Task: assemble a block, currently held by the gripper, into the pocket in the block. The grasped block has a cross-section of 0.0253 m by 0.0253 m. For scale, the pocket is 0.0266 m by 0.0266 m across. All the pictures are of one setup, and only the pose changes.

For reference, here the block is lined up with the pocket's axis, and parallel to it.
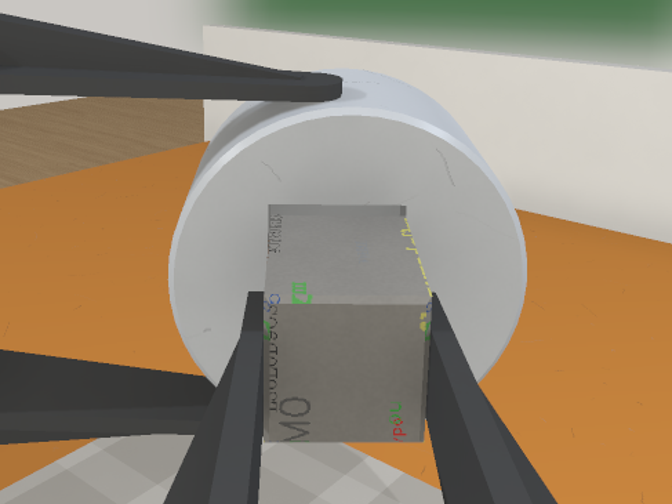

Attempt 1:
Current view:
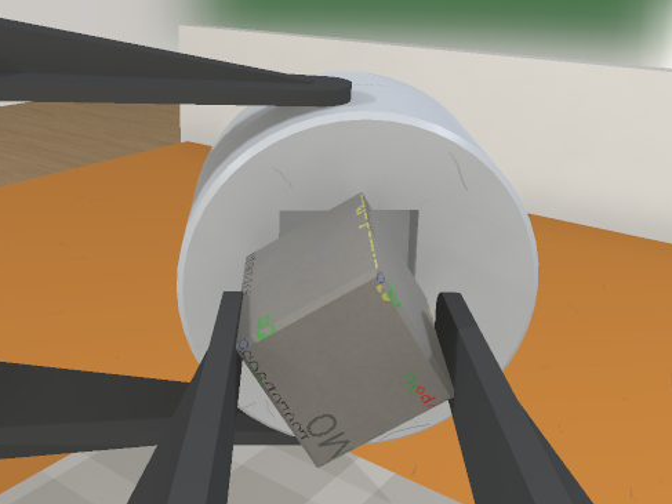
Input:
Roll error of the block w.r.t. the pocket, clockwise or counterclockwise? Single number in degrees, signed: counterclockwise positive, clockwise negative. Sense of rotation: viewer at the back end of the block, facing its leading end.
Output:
31.5
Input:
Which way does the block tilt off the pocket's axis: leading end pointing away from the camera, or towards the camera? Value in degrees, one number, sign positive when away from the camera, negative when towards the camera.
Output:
0.5
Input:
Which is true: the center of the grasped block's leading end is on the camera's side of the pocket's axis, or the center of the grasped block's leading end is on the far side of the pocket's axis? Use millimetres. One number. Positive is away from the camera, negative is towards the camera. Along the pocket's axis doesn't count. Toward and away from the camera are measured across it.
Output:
-0.7
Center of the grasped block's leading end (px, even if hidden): [337, 275]
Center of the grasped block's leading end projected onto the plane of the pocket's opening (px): [336, 273]

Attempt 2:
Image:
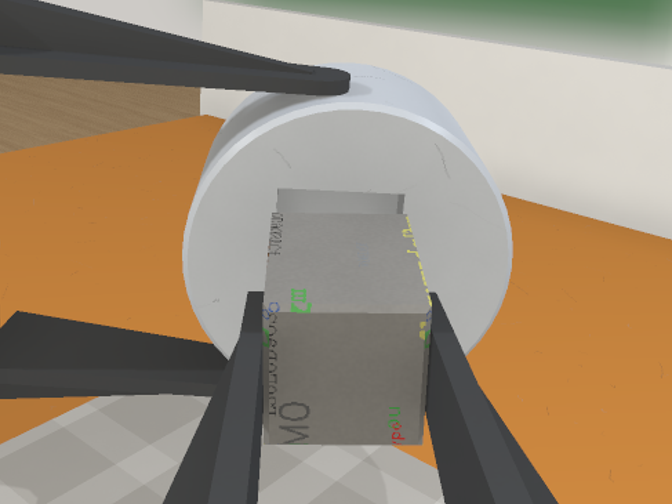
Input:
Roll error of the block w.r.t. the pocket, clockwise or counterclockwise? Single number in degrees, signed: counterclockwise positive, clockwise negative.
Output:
2.4
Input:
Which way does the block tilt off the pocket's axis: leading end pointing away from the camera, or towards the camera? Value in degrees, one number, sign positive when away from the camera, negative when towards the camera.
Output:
-1.4
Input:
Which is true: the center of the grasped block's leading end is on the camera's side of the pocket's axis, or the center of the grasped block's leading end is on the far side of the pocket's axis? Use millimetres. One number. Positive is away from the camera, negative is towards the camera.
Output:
-3.5
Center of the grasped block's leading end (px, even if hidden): [337, 271]
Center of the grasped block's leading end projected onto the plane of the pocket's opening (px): [334, 234]

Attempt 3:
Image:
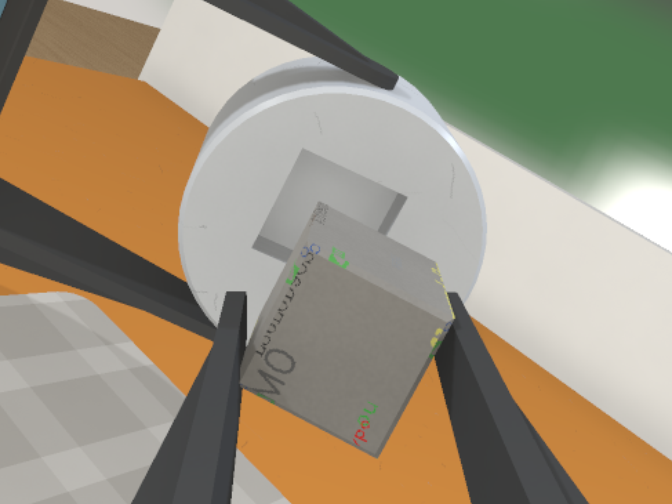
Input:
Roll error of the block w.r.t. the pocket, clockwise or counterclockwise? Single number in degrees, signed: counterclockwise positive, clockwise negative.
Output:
-0.8
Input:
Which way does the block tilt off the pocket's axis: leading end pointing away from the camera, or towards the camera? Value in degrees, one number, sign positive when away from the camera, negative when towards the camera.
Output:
10.4
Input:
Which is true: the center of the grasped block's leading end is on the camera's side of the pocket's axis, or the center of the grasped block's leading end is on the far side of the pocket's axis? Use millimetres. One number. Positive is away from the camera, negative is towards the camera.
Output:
1.5
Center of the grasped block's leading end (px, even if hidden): [347, 287]
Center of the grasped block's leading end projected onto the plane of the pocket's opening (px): [339, 227]
